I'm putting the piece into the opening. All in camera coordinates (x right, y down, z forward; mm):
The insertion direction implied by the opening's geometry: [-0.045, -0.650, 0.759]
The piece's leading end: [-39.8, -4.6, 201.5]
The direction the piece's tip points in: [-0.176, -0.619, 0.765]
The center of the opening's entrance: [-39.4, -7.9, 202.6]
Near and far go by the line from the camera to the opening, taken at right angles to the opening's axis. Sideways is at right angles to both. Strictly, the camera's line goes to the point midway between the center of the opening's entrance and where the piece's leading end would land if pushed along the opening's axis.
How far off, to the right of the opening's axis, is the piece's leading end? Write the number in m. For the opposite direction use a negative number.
-0.0001
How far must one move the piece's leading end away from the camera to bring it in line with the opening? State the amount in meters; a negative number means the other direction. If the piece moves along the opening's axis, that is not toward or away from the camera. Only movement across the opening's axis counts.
-0.0019
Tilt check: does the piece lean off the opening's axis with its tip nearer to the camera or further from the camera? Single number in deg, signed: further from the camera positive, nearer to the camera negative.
3
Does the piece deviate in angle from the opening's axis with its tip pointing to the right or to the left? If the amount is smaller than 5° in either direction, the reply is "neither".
left
